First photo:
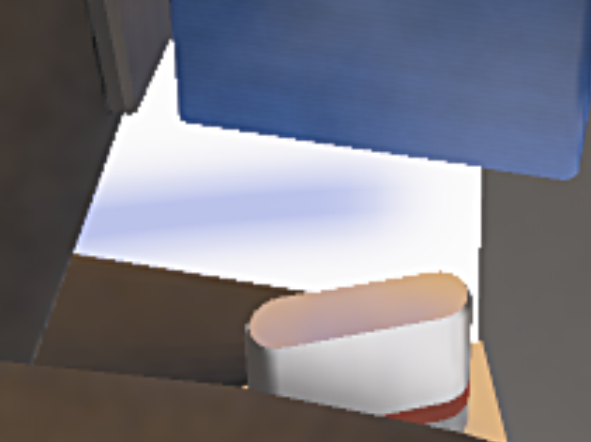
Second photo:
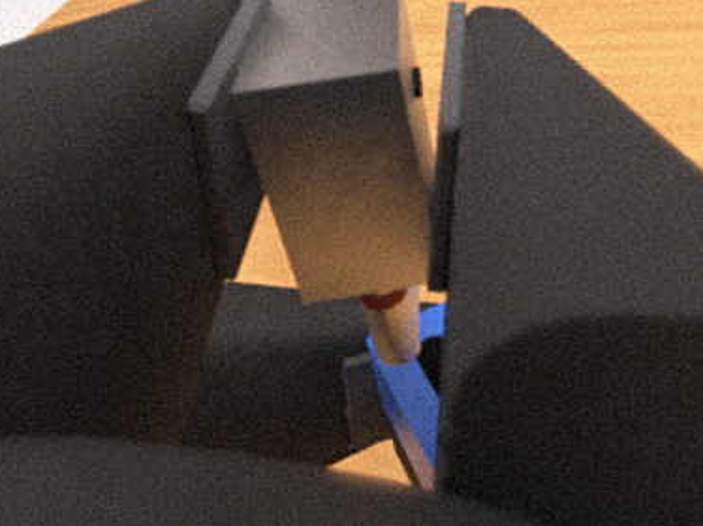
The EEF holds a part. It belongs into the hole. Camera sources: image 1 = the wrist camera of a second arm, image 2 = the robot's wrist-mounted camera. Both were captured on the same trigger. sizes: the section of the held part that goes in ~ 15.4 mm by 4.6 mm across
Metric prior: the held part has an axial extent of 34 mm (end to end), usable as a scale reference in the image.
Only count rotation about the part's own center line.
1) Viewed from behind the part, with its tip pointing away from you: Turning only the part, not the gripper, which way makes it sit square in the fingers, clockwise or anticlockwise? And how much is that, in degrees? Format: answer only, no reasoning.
5° clockwise
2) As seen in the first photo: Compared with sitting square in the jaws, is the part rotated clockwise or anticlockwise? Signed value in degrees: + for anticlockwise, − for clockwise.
-5
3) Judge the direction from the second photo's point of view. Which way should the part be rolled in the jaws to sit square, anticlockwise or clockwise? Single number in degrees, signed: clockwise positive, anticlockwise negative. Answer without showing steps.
5
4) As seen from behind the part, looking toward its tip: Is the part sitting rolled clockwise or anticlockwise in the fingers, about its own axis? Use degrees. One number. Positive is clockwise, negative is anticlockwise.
-5
